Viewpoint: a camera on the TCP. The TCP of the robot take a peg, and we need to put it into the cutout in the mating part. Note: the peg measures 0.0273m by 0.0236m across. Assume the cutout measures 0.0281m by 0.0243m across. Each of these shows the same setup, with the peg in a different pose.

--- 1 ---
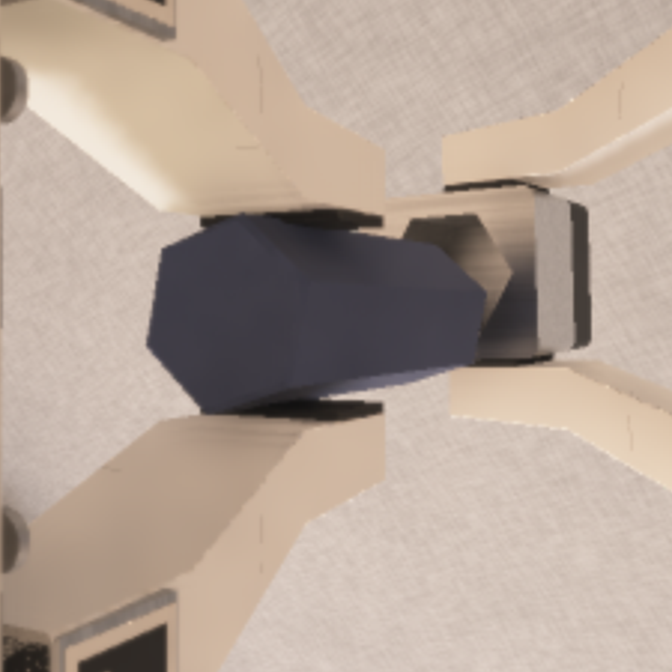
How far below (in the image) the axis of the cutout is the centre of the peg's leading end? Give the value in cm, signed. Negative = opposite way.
0.77

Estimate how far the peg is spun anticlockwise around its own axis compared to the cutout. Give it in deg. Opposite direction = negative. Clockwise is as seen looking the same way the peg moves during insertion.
17

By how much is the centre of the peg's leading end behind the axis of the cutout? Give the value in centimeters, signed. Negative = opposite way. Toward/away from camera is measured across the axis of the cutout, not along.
0.02

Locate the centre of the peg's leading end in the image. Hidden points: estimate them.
(424, 314)

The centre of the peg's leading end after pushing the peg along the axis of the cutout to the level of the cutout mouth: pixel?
(443, 314)

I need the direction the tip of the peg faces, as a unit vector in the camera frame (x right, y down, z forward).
[0.49, -0.01, 0.87]

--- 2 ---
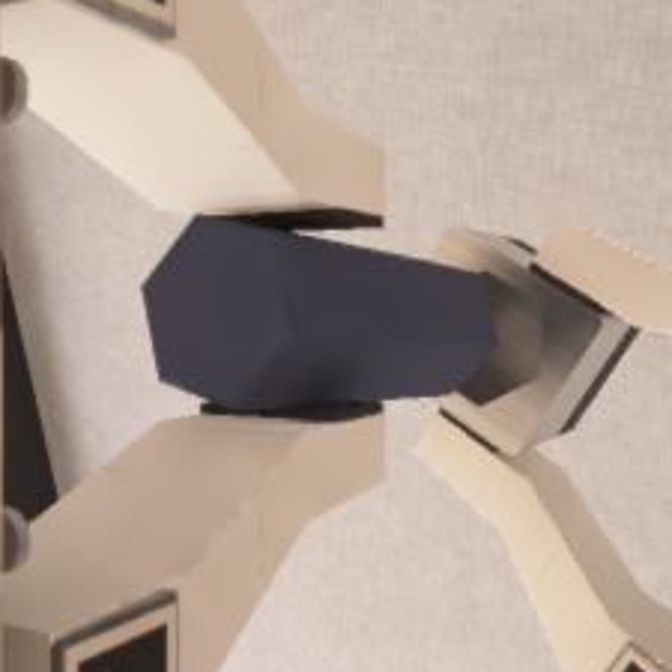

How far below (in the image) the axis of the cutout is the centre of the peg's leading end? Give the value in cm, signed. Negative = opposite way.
-0.29

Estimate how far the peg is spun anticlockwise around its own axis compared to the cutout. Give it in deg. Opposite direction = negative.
18

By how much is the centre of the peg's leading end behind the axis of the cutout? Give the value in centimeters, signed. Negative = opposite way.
0.38

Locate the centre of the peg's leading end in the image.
(436, 326)

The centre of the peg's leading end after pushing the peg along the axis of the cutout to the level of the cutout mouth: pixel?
(463, 325)

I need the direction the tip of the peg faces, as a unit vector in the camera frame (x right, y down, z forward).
[0.54, 0.03, 0.84]

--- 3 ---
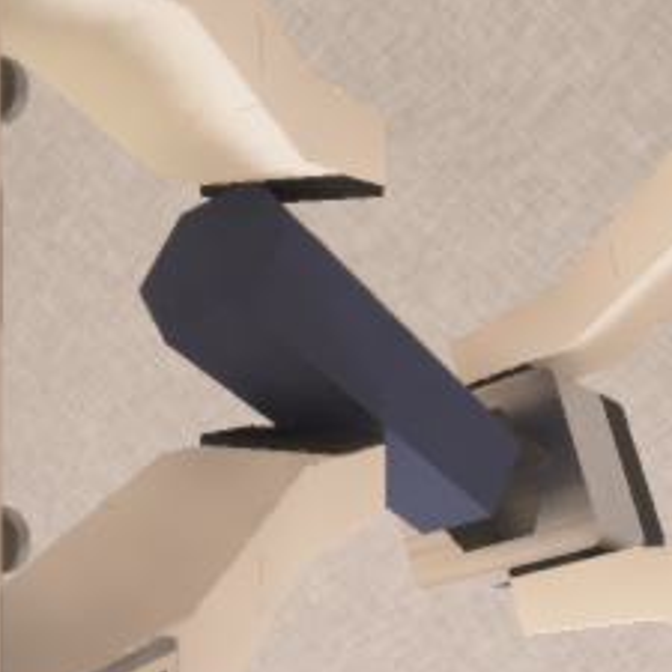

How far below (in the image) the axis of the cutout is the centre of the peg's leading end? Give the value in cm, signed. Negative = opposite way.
-0.10

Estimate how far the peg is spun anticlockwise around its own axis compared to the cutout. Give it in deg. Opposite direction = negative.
-1

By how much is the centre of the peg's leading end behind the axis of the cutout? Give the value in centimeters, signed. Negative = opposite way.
0.21

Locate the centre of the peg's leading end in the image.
(454, 468)

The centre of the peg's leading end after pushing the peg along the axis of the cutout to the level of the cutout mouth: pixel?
(472, 471)

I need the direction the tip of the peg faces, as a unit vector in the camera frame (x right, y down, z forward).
[0.58, 0.51, 0.64]

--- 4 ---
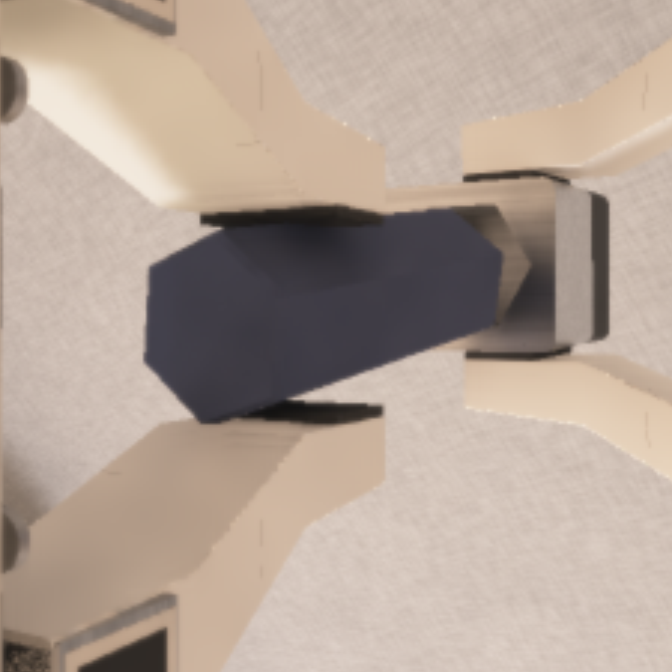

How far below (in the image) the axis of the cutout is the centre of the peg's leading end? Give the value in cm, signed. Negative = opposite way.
0.23

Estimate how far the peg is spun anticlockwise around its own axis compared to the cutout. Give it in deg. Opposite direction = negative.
19

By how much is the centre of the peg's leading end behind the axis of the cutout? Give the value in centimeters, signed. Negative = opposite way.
-0.02

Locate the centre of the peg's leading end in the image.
(443, 278)

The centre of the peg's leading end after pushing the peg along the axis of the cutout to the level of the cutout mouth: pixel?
(462, 278)

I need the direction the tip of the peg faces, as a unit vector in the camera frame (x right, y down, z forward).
[0.56, -0.14, 0.82]

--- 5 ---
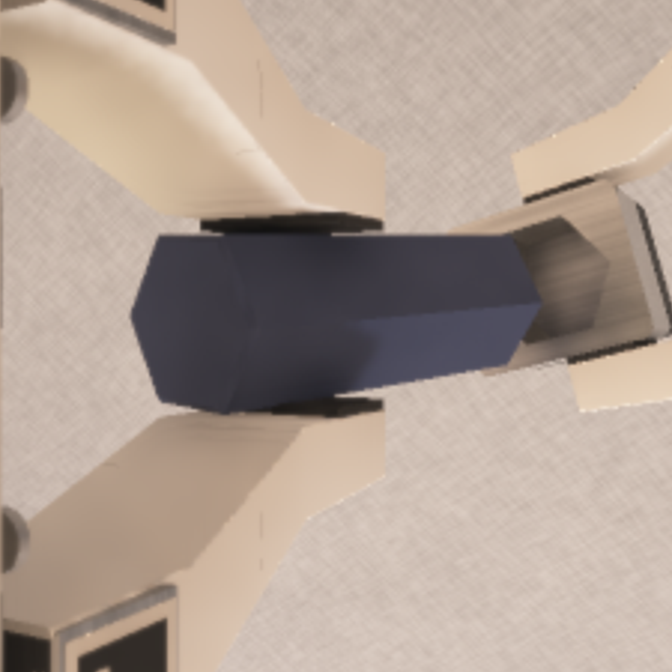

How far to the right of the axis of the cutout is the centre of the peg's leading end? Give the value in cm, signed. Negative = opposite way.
-0.50

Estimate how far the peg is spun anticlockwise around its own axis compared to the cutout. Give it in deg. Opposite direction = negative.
-19

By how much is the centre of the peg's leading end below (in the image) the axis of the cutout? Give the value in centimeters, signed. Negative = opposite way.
0.44

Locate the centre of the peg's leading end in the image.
(479, 298)

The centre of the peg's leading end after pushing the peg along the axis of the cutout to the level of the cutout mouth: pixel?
(520, 301)

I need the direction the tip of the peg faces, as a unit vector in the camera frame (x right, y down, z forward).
[0.69, -0.06, 0.72]

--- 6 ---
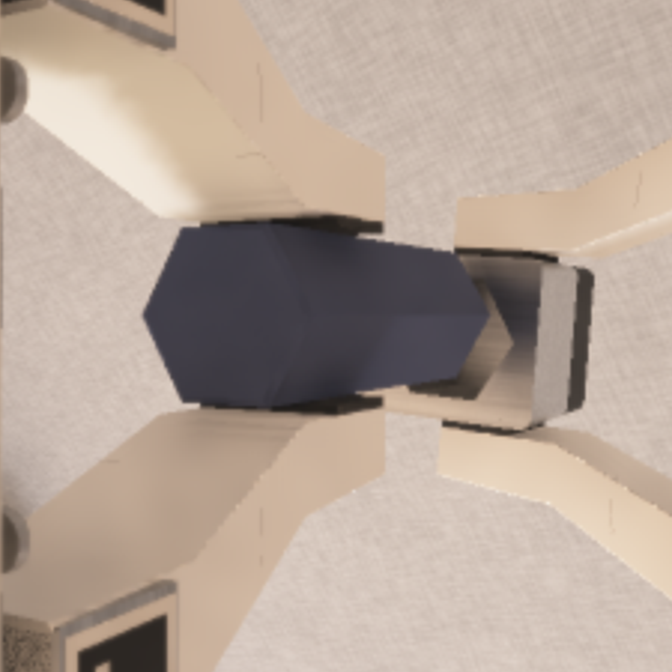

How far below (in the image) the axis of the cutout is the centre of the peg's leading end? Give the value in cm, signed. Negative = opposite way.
-0.46

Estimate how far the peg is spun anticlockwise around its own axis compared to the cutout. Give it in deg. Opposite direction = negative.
4

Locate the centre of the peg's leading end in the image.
(424, 314)

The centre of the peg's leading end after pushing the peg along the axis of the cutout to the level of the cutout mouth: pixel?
(445, 314)

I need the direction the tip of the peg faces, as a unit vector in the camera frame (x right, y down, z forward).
[0.49, -0.01, 0.87]

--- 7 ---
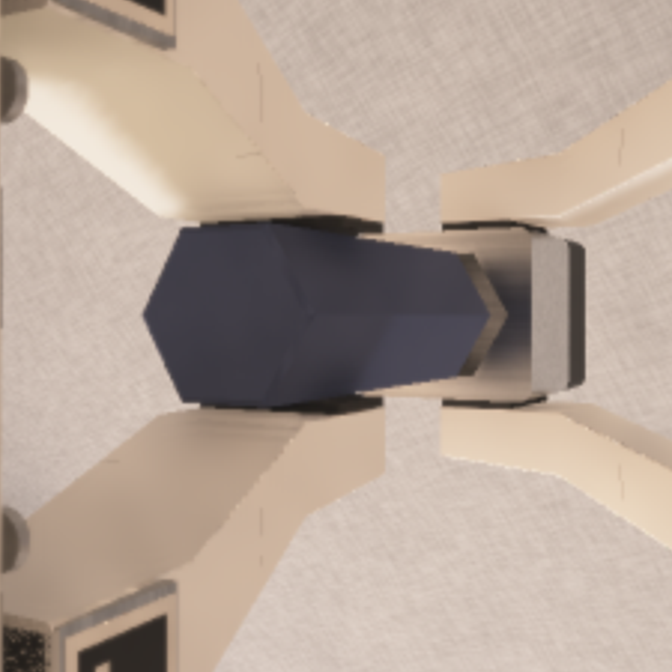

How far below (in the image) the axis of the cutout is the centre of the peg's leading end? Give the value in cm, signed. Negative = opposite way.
0.00

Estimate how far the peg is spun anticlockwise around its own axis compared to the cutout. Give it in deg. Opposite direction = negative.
0

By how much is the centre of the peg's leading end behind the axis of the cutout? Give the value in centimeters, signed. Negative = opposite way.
0.00

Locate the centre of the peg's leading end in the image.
(424, 314)

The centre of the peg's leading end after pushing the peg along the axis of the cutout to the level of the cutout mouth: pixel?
(439, 314)

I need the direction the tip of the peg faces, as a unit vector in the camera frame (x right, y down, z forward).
[0.49, -0.01, 0.87]

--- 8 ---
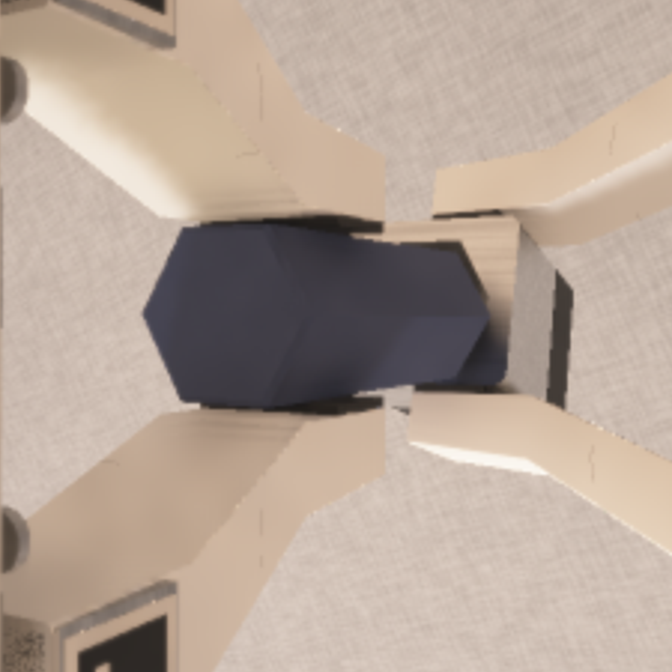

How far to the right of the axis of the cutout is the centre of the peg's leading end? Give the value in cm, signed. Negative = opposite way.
0.19

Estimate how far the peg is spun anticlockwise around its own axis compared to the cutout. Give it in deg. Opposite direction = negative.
-1

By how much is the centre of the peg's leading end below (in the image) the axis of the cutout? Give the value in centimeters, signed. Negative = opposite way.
0.46

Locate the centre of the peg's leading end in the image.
(424, 314)

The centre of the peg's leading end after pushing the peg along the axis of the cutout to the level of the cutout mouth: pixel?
(431, 320)

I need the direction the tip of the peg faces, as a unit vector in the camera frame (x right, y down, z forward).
[0.49, -0.01, 0.87]
